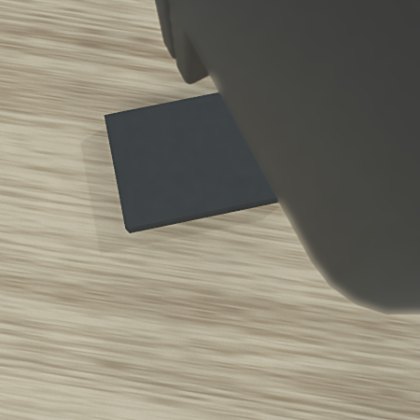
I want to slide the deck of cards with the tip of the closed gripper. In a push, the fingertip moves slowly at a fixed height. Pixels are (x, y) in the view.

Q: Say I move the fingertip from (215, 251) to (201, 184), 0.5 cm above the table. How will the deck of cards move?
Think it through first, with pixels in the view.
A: In the view, it goes mostly up.
The center of mass is at (197, 158).
The push's line passes through the center of mass.
Pushing up, through the center of mass, slides it with almost no turn.
Answer: It slides along with almost no turn.
